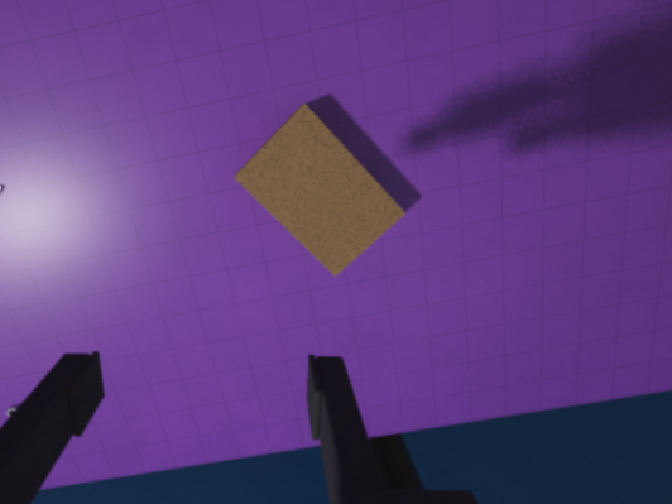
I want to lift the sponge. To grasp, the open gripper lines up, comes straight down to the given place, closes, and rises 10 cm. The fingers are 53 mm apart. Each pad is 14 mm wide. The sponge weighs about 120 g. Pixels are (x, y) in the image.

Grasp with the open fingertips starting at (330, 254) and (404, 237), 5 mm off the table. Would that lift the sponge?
No.
